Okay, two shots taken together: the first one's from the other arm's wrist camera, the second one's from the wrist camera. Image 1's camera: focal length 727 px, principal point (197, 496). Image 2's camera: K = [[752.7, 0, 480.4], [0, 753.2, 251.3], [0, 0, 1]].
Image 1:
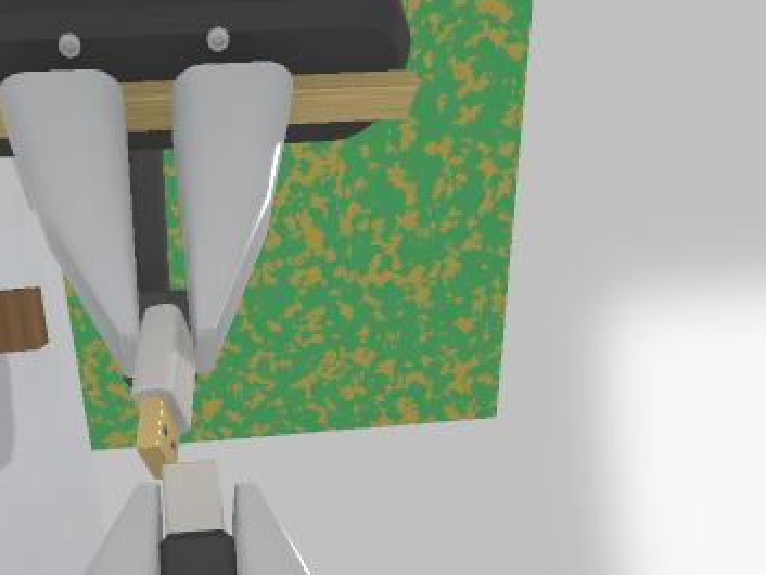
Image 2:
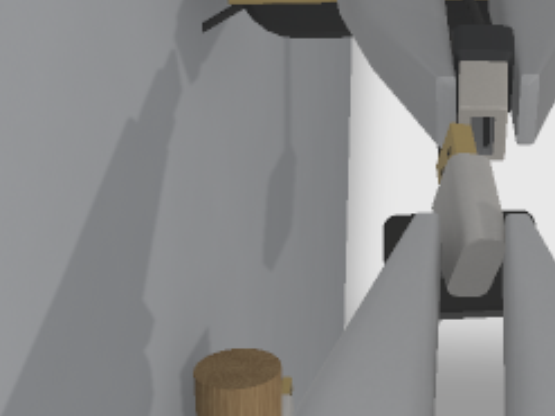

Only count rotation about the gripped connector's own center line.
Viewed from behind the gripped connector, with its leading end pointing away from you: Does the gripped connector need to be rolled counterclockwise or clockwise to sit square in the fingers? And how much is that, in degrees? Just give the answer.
16° counterclockwise
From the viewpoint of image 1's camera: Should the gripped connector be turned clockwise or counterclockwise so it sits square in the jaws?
clockwise
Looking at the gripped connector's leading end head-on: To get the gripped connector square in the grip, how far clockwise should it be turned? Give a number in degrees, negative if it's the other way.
16
